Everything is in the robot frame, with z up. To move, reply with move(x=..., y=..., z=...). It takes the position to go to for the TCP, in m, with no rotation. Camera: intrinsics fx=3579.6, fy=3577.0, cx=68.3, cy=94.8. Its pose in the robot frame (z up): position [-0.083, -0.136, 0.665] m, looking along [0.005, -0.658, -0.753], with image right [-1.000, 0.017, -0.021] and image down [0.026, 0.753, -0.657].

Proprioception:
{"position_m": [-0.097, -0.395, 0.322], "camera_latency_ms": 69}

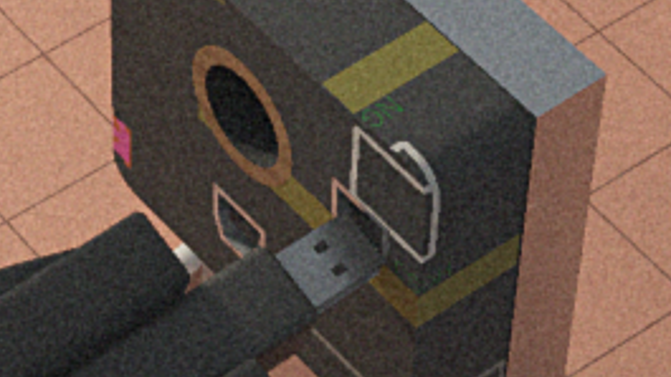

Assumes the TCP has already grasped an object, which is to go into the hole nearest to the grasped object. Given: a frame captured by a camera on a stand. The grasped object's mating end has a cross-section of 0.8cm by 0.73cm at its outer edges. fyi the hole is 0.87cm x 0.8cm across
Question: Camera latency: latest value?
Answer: 69 ms
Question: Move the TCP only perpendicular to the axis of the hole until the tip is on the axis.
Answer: move(x=-0.096, y=-0.396, z=0.323)
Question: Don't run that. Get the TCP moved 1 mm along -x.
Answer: move(x=-0.098, y=-0.395, z=0.322)
